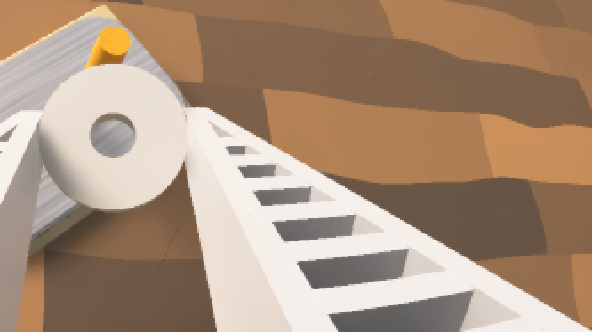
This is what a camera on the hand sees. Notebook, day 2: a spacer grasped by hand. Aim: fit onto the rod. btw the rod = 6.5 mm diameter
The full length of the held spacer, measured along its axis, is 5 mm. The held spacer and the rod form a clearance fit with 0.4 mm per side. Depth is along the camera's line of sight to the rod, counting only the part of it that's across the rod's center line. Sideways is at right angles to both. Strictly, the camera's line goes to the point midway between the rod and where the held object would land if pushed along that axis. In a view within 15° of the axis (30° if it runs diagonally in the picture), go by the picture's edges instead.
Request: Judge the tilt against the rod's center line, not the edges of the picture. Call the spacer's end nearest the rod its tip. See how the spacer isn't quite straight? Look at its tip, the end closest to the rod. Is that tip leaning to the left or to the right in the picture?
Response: Right

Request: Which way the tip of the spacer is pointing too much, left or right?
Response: It points too much to the right.

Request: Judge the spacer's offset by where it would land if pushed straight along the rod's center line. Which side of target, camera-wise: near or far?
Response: Near.

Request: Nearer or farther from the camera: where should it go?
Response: farther

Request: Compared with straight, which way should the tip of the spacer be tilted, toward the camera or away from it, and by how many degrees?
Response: Toward the camera, 15.8°

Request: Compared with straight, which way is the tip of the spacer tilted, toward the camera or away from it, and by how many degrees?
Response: Away from the camera, 15.8°
